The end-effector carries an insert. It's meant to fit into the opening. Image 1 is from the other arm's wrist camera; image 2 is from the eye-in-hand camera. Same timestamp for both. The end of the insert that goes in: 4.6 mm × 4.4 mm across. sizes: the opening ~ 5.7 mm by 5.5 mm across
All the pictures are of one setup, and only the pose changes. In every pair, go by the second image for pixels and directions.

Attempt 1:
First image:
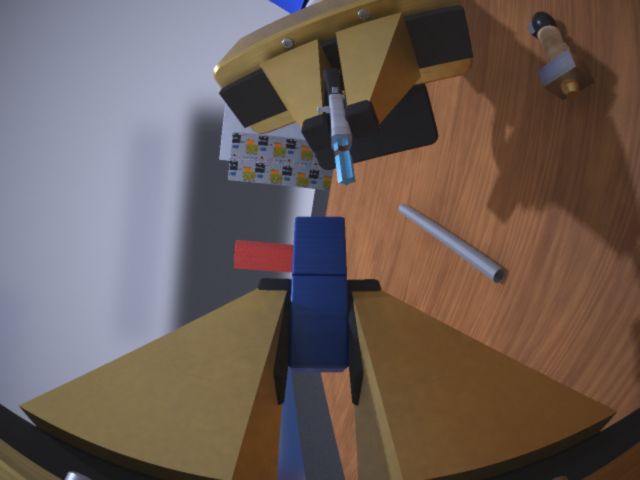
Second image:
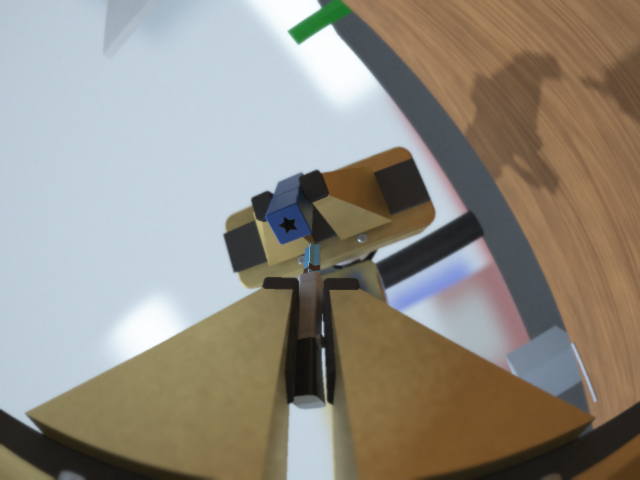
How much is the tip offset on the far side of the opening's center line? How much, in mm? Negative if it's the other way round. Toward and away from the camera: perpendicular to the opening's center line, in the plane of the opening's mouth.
0.5
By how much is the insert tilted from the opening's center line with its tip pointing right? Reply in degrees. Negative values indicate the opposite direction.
0
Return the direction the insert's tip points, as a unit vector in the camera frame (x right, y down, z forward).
[0.01, -0.61, 0.79]
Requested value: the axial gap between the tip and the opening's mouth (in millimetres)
11.6 mm

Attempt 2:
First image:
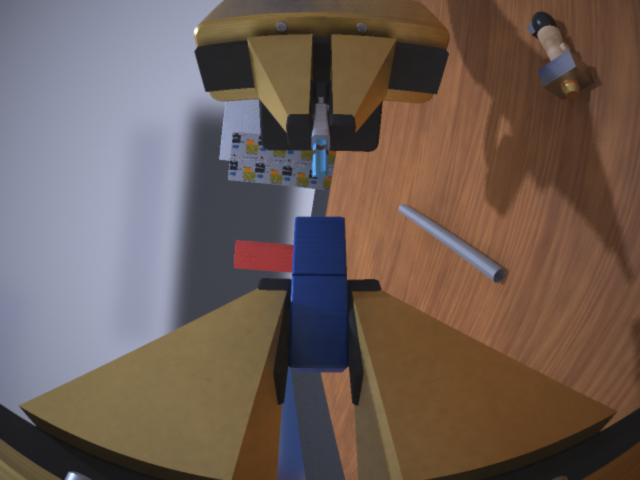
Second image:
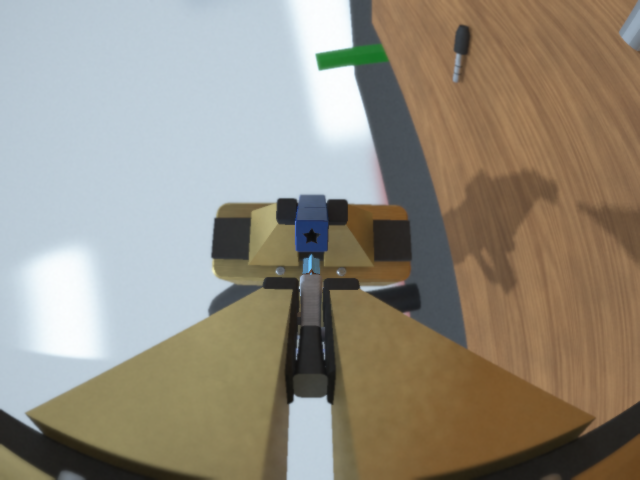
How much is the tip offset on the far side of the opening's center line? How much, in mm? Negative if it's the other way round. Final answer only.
0.0
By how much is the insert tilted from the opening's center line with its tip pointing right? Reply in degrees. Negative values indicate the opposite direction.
0
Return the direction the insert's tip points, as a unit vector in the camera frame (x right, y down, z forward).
[-0.02, -0.41, 0.91]
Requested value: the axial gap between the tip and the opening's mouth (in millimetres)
17.7 mm

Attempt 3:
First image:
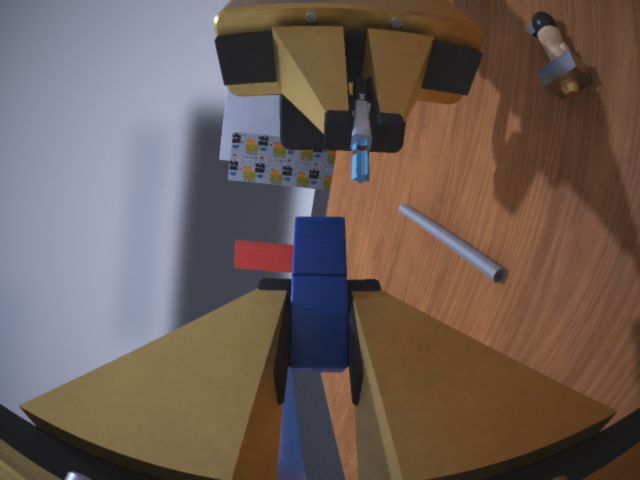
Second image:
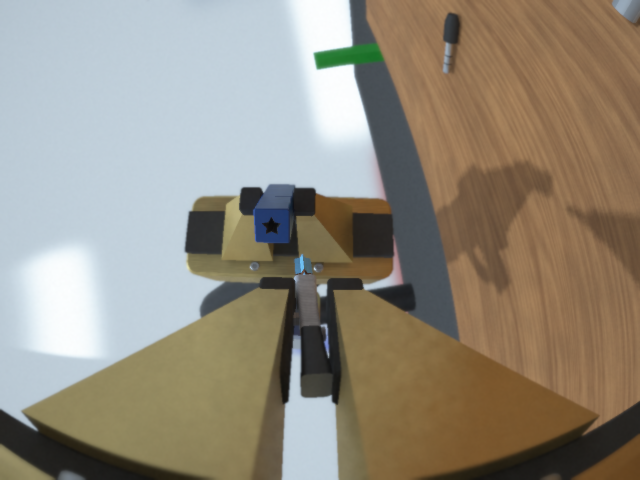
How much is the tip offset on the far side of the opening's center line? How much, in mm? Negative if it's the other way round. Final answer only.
3.9
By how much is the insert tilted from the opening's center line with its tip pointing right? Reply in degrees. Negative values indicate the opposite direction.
-5
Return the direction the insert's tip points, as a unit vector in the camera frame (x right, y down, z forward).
[-0.10, -0.41, 0.91]
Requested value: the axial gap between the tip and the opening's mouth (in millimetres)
11.4 mm
